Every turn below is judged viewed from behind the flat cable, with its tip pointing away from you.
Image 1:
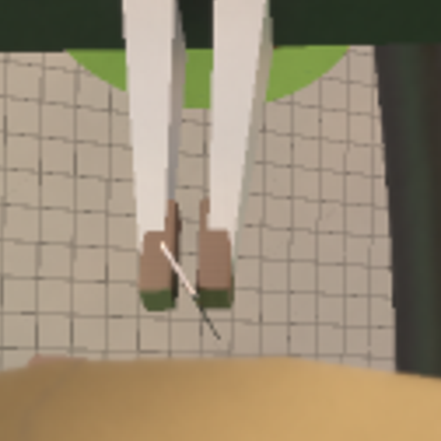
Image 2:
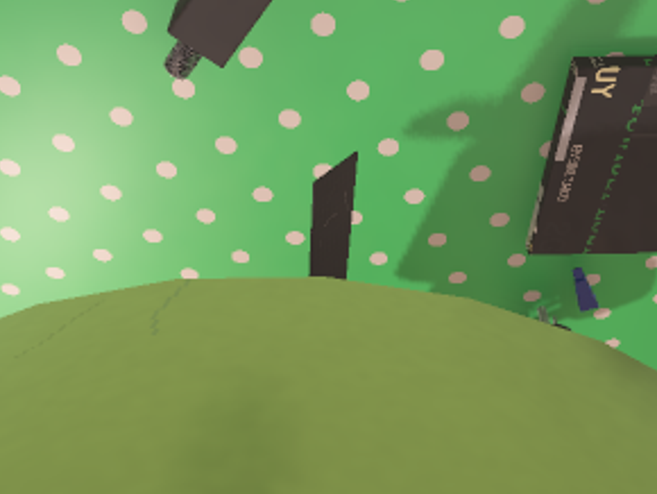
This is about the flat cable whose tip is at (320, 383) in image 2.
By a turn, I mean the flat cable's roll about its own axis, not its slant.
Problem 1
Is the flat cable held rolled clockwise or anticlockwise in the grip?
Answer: clockwise
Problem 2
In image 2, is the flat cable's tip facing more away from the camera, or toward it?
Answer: away
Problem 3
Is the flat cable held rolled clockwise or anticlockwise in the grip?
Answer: clockwise
